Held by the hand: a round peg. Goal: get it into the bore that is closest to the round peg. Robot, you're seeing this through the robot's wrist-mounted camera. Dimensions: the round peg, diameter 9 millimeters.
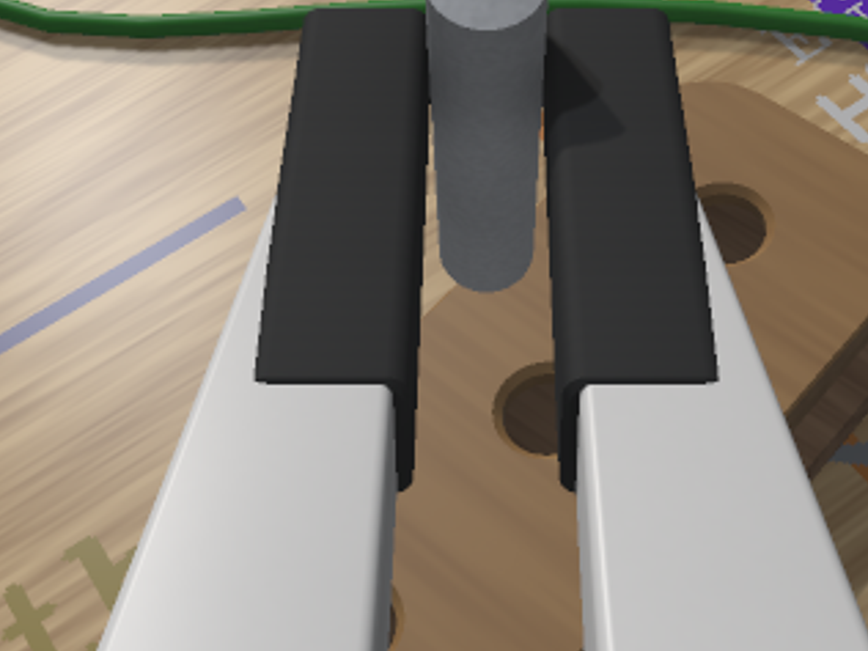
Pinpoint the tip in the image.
(486, 248)
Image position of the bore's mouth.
(547, 409)
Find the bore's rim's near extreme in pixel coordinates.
(555, 450)
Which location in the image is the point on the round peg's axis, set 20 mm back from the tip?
(486, 150)
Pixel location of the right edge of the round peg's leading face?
(532, 241)
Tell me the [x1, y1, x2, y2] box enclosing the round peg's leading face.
[439, 206, 533, 292]
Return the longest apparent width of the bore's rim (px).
93 px
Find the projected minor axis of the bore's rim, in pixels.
81 px
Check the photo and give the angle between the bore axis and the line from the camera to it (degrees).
30.2 degrees
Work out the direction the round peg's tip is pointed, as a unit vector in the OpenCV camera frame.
[0.00, 0.49, 0.87]
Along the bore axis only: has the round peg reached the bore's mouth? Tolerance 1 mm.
no
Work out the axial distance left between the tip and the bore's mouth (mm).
41.7 mm
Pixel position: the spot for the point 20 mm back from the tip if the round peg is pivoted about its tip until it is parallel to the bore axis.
(460, 116)
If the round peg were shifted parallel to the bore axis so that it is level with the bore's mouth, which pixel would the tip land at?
(527, 459)
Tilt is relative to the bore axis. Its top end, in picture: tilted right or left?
right
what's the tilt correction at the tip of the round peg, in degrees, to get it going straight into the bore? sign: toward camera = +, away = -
+11.3°
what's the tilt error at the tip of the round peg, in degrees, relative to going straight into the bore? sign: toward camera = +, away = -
-11.3°
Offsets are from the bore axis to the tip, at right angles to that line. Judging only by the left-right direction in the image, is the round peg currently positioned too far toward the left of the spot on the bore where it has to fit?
Yes
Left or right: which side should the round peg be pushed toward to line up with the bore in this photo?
right
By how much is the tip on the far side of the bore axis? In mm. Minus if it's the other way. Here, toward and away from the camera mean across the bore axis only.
-5.9
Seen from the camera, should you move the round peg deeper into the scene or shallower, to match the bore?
Deeper
